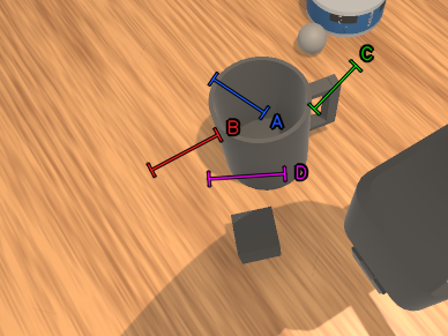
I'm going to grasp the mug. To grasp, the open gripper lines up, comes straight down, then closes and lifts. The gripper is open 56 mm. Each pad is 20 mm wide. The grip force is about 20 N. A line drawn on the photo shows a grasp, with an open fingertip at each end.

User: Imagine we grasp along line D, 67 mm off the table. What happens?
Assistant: The fingers miss it, and close on air.
